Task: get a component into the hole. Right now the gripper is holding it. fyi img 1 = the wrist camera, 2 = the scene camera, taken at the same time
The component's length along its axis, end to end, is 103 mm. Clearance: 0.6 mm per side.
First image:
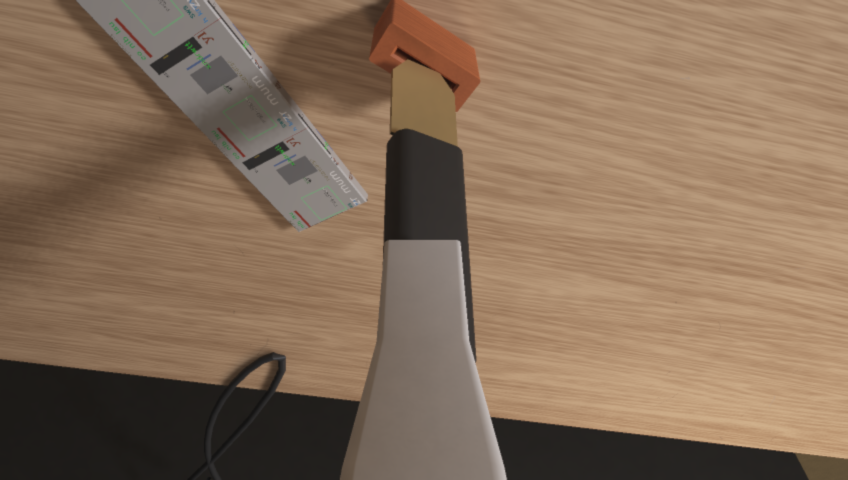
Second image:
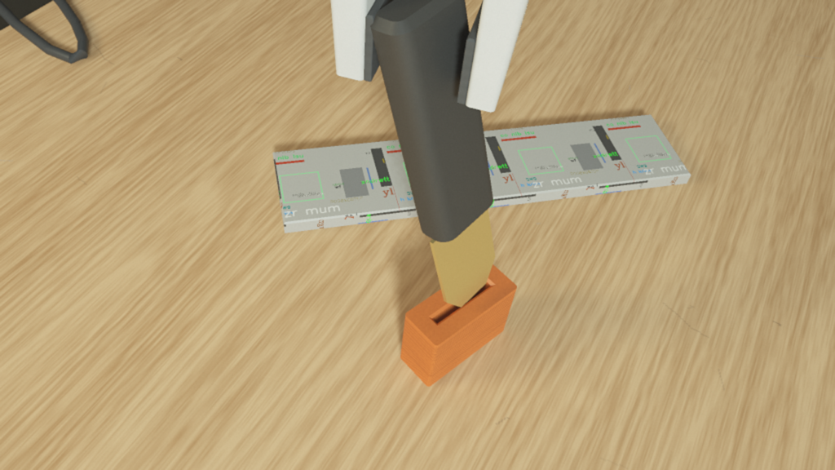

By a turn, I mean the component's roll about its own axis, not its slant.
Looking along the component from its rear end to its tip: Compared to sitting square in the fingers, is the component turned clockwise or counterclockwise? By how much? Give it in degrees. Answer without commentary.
clockwise, 28.5 deg
